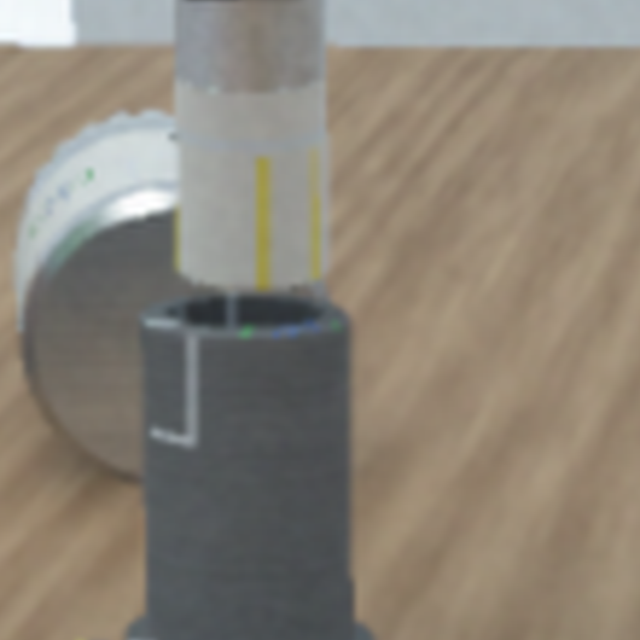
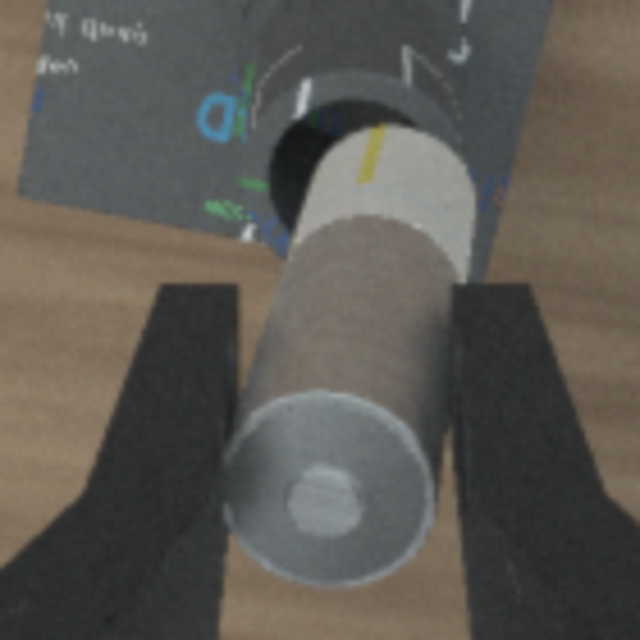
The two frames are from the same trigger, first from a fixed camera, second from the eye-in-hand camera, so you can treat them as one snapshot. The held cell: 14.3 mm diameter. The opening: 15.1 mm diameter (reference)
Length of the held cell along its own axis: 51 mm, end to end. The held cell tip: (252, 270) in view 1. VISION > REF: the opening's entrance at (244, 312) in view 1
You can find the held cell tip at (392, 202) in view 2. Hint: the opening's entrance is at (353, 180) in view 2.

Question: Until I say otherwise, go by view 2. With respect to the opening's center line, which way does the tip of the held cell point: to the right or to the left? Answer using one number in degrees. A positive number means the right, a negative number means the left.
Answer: +6

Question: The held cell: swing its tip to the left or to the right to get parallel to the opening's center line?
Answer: Left

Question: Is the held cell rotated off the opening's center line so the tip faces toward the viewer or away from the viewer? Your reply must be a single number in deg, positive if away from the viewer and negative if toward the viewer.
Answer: 0

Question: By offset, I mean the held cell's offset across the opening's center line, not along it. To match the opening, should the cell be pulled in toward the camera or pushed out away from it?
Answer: Pulled in

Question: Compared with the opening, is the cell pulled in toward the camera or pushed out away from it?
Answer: Pushed out

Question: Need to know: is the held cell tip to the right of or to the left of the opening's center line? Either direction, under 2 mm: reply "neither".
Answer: Right

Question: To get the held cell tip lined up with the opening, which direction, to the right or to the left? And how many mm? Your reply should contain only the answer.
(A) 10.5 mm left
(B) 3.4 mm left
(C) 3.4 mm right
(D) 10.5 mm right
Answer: B
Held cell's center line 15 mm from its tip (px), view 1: (251, 125)
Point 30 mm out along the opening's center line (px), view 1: (240, 10)
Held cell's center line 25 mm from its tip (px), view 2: (364, 326)
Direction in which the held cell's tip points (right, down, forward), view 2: [0.11, -0.34, 0.93]
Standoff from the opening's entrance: 3.5 mm
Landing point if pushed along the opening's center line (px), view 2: (392, 187)
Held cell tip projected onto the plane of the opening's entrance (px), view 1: (253, 305)
